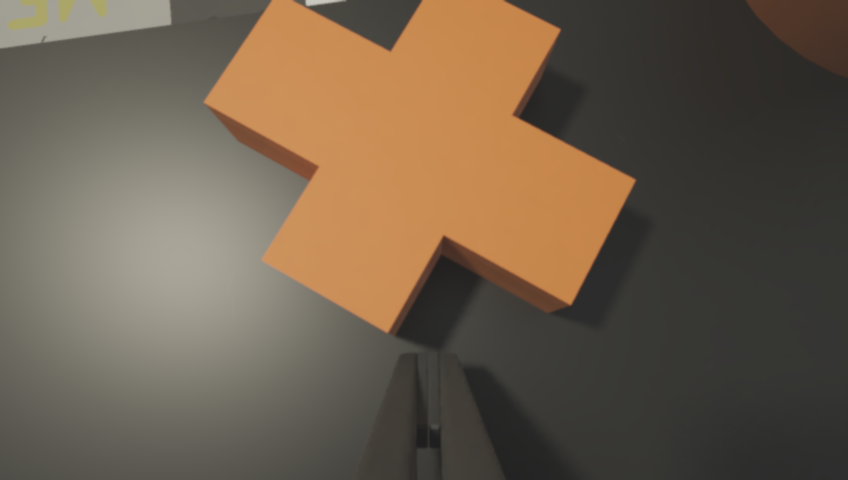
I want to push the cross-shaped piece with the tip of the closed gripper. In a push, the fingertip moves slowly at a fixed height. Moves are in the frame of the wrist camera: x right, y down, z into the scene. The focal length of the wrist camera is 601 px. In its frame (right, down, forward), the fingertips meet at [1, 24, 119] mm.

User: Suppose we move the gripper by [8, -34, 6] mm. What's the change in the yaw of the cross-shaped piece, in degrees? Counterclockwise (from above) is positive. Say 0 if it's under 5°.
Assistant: 10

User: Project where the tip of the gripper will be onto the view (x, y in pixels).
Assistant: [467, 194]

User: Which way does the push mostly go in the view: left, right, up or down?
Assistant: up

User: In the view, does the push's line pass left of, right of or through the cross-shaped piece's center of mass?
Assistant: Right of it

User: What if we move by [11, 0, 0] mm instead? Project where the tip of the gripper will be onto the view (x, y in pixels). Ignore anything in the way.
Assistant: [483, 361]

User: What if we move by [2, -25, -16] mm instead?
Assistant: [438, 235]

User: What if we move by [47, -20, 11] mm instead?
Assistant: [647, 256]
